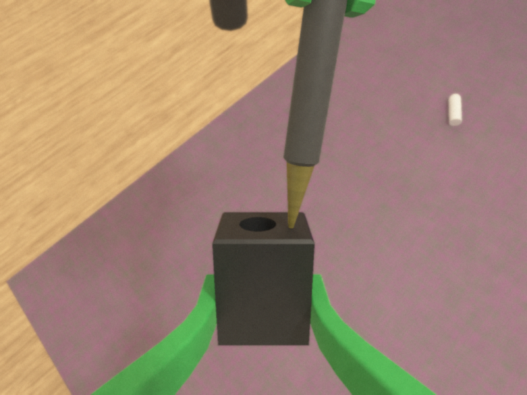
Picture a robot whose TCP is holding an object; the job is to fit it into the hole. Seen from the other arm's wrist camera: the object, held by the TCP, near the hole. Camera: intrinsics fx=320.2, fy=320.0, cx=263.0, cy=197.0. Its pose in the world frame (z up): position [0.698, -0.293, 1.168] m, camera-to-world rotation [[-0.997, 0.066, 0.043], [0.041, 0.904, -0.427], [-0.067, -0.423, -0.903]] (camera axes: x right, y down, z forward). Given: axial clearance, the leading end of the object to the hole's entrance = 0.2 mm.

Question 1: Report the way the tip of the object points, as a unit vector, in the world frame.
[0.19, 0.71, -0.68]
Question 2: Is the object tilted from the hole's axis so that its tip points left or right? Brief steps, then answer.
Tip at (290, 226)
50 mm back along its center line: (318, 43)
If it were straight, that would be at (296, 42)
The difference has a component of 22.8 px right
At about 4.04 px/mm, that's 22.8 / 4.04 = 5.6 mm
Its tail end leans asin(5.6 / 50) = 6° that way, so its tip points left
Answer: left
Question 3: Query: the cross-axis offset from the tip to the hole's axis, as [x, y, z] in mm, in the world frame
[9.9, -2.4, -1.4]
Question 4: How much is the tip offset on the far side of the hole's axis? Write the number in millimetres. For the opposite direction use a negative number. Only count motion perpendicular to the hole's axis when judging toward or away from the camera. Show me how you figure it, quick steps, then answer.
Tip at (290, 226), hole at (257, 223)
Gap along the axis ≈ 0.2 mm
Pushed straight in, it lands at (290, 227)
Its miss has a component of 3.3 px towards the camera
Scale that way ≈ 1.33 px/mm
Offset = 3.3 / 1.33 = 2.5 mm
Answer: -2.5
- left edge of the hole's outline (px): (239, 223)
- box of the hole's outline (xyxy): [239, 217, 276, 231]
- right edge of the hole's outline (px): (276, 224)
